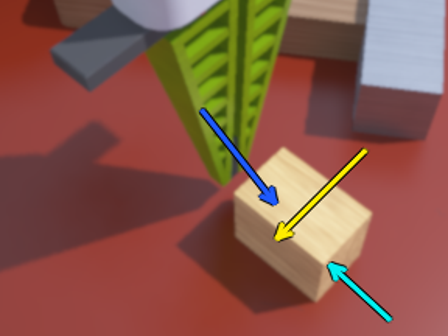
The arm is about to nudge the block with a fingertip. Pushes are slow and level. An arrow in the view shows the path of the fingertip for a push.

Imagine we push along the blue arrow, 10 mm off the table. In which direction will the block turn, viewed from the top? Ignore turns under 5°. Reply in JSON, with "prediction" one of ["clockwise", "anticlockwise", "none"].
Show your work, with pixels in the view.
The push goes from (202, 111) to (274, 202).
In the view, it goes mostly down.
The center of mass is at (299, 225). Projected to the push's height, it's at (298, 233).
The push's line passes through the center of mass.
Pushing down, through the center of mass, slides it with almost no turn.
Answer: {"prediction": "none"}
